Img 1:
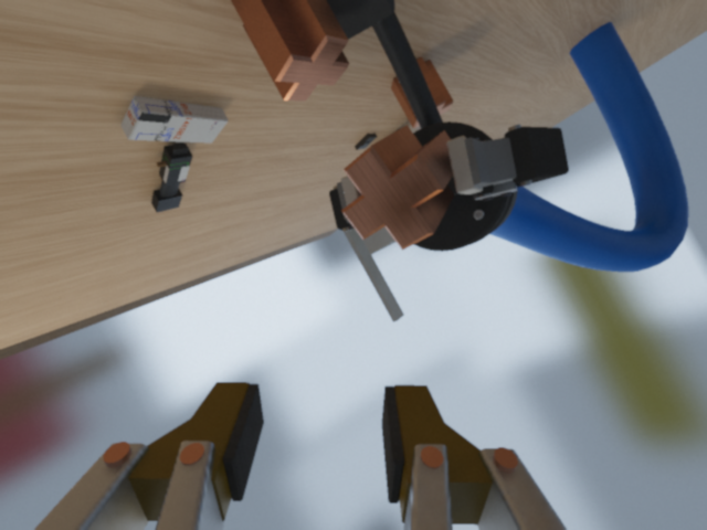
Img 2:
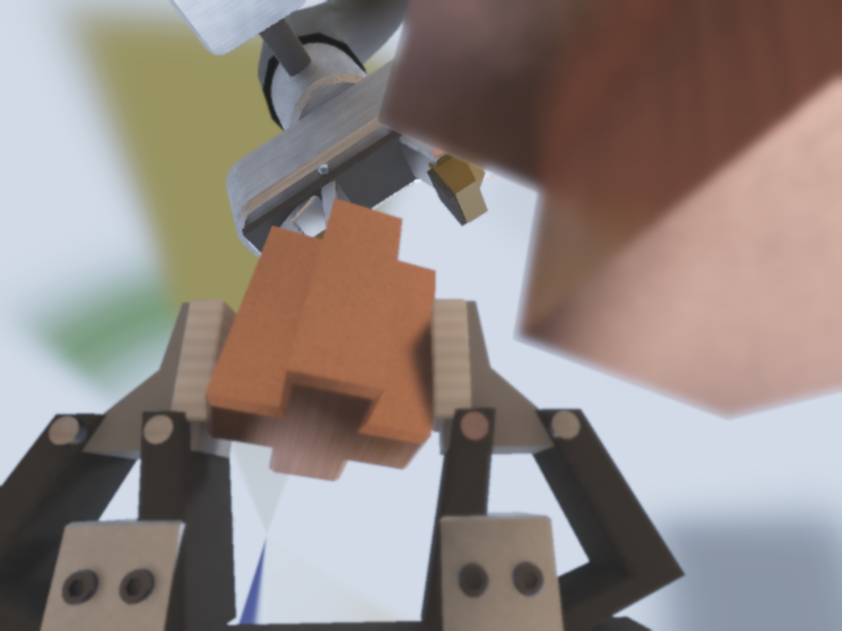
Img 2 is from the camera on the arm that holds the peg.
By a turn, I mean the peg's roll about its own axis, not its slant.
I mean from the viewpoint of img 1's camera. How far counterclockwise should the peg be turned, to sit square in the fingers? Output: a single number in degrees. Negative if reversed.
-18
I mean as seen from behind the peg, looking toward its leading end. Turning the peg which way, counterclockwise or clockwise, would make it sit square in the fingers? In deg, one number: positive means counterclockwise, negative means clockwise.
18
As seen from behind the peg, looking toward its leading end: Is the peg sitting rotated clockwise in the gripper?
Yes
